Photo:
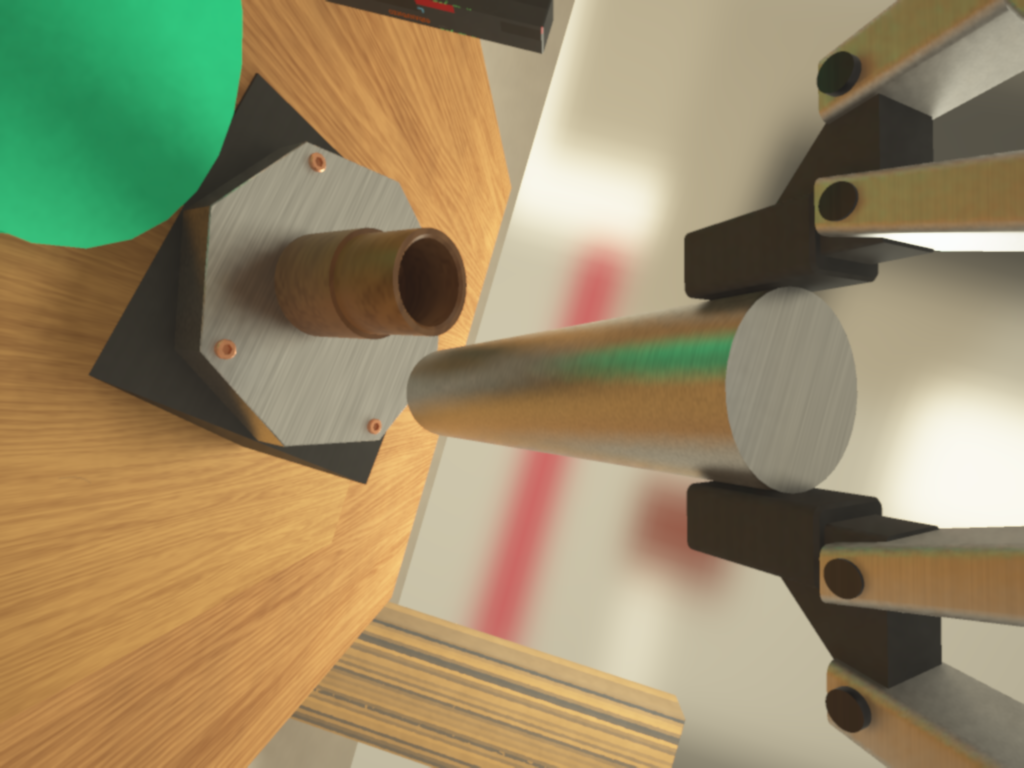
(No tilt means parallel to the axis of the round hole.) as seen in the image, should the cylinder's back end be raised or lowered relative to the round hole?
it should be lowered.
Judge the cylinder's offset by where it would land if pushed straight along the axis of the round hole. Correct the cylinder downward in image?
No
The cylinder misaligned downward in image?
Yes
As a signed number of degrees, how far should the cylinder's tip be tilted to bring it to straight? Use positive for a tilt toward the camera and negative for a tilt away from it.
+26°
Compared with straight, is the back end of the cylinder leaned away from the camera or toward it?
Toward the camera
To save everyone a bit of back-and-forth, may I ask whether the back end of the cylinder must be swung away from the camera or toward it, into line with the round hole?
Away
